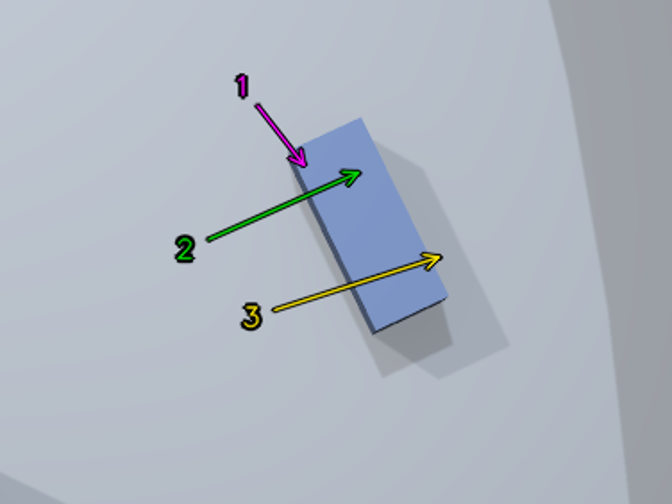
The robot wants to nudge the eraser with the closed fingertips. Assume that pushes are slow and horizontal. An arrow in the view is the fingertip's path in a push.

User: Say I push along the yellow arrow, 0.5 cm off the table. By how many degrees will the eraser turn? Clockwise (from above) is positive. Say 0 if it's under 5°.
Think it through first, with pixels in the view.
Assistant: The push goes from [274, 310] to [438, 257].
In the view, it goes mostly right.
The center of mass is at [366, 227].
The push's line passes below the center of mass.
Pushing right, below the center of mass, turns it counterclockwise.
Answer: -54
